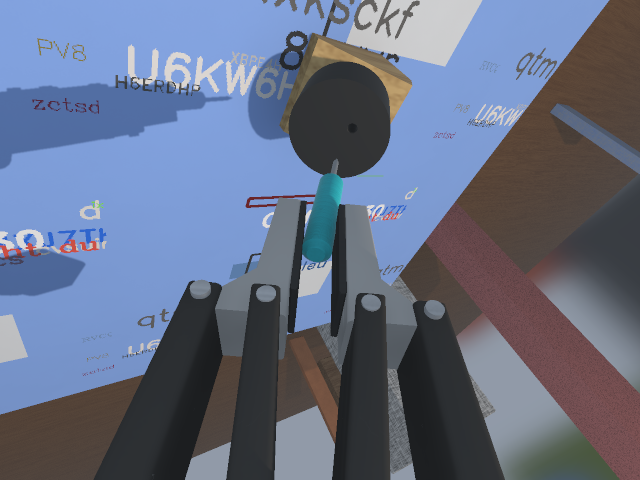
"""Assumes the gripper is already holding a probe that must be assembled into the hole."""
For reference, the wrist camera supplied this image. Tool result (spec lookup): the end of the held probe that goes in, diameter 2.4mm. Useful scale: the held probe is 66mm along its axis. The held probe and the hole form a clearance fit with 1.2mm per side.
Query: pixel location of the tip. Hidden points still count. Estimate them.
(336, 159)

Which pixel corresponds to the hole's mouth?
(352, 128)

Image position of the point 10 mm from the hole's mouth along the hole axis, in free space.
(350, 136)

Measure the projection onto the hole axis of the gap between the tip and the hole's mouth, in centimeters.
3.7 cm

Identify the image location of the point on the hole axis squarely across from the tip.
(346, 160)

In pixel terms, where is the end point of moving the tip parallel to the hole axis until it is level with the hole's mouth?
(343, 127)

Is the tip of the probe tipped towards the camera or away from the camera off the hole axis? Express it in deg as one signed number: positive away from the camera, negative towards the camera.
0.0
